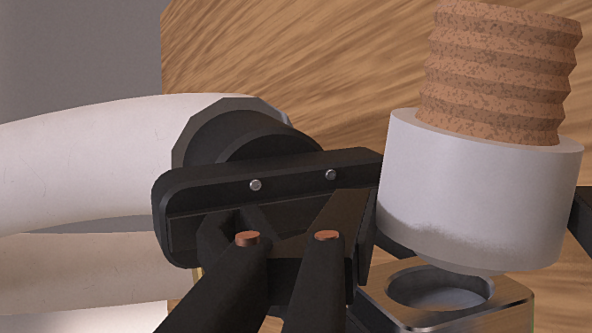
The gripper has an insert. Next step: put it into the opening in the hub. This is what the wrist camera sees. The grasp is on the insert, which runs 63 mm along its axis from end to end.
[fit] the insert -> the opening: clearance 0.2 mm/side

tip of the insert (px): x=461, y=254
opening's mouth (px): x=439, y=285
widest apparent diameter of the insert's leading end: 101 px
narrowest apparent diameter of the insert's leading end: 35 px
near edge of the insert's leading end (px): x=462, y=274
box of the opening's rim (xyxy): [387, 265, 491, 309]
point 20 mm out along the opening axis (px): x=438, y=213
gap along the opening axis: 9.5 mm
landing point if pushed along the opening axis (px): x=461, y=288
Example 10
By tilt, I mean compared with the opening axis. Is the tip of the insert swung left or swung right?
It's swung left.
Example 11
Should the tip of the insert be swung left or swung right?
It should be swung right.
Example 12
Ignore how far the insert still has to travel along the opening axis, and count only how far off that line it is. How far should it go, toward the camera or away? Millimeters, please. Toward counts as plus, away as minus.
-1.9 mm
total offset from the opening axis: 6.2 mm
